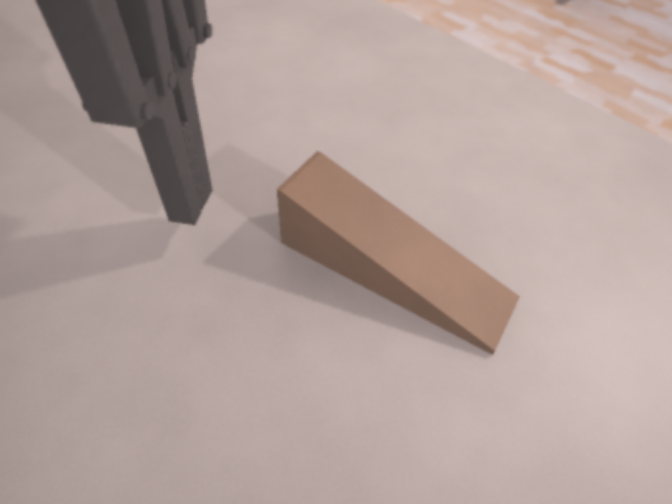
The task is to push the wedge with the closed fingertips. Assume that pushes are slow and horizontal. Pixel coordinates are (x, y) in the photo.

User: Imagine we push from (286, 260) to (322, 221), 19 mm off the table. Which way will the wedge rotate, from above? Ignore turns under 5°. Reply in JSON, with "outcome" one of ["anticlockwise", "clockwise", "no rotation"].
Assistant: {"outcome": "clockwise"}
